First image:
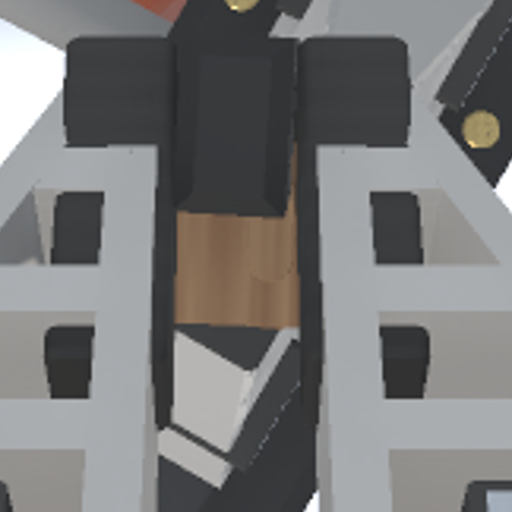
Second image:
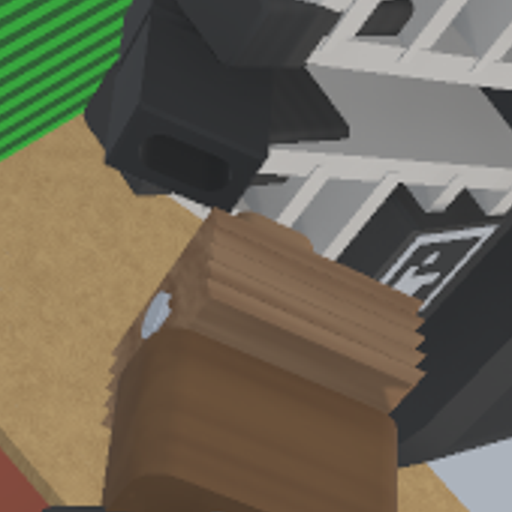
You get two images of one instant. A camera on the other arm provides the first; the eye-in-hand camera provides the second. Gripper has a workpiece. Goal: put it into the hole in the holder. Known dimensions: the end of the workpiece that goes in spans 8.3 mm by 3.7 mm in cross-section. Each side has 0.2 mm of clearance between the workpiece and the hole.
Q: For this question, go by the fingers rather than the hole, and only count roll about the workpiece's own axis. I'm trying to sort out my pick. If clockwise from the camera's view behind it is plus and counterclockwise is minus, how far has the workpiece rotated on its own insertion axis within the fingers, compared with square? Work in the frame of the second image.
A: 28.0°

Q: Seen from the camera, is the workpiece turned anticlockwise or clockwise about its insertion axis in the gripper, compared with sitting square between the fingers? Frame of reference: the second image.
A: Clockwise

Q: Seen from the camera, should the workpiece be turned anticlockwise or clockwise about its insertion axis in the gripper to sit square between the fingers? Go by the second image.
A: Anticlockwise

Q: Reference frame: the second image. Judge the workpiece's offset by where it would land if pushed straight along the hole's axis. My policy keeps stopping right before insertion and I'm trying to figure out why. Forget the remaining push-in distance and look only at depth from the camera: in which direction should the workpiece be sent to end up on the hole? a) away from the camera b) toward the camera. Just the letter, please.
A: b

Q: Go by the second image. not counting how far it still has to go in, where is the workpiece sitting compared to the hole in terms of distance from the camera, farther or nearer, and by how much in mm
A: farther, 6.1 mm

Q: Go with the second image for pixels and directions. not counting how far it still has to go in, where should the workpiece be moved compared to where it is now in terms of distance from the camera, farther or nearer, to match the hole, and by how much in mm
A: nearer, 6.1 mm

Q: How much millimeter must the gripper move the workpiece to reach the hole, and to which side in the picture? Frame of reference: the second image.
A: 7.9 mm to the left
